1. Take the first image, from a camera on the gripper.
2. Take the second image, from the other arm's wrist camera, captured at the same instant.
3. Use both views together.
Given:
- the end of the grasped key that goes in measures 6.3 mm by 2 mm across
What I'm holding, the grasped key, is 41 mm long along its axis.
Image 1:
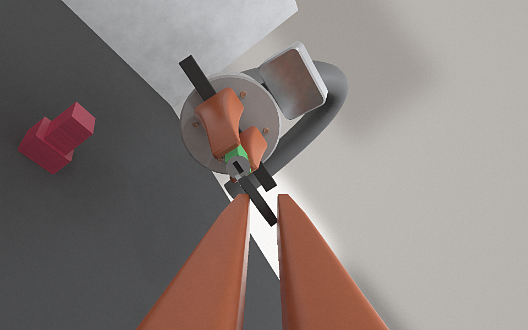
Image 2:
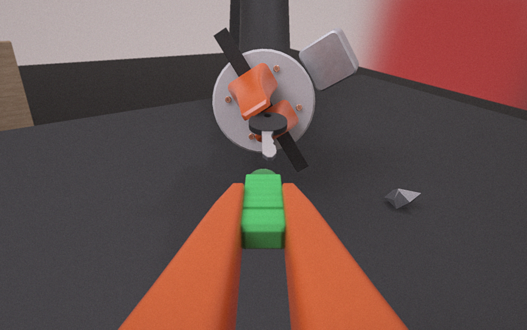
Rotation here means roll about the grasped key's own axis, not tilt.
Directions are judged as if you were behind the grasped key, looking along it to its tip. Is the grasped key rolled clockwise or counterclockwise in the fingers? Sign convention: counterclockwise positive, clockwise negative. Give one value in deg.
+33
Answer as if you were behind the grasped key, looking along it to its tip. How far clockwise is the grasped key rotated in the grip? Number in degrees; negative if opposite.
-33
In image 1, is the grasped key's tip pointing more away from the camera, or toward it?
Away
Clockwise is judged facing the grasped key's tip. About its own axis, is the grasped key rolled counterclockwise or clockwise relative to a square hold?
Clockwise
